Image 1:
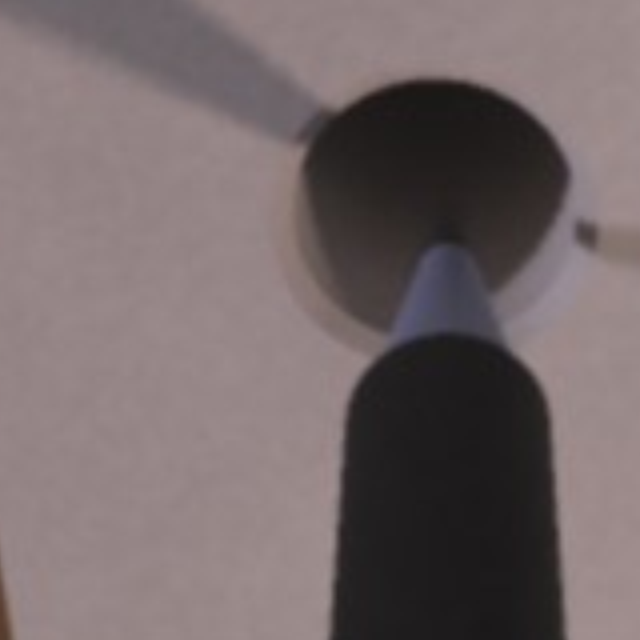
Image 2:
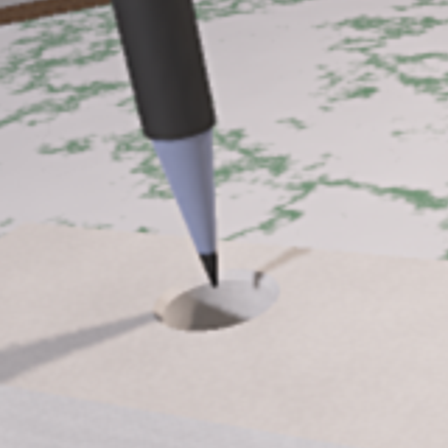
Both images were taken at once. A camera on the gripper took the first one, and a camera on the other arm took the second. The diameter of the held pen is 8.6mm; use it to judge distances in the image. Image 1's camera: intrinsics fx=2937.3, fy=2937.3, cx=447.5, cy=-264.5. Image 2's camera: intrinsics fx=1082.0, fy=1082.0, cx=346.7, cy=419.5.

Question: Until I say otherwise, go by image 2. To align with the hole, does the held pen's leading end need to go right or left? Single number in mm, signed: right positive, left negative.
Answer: 0
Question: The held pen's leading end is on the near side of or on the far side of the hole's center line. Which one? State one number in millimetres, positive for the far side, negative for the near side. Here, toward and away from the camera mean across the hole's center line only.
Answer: +1
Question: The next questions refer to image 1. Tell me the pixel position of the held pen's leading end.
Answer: [447, 224]
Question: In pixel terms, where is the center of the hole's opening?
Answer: [434, 220]
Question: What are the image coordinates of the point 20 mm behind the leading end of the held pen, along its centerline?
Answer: [447, 424]
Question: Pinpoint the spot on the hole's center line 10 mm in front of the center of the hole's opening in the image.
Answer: [433, 311]
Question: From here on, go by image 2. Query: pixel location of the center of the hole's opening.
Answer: [216, 298]
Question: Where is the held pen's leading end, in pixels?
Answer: [215, 286]
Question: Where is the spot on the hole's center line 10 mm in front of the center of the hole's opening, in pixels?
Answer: [200, 224]
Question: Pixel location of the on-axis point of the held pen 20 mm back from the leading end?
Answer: [180, 129]
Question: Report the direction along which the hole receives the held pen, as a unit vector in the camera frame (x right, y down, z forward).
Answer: [0.13, 0.82, 0.56]
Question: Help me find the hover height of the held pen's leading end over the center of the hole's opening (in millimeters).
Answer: 1
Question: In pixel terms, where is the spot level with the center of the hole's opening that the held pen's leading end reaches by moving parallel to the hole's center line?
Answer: [217, 296]
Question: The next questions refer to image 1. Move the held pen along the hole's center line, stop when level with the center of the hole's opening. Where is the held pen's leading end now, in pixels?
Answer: [447, 212]
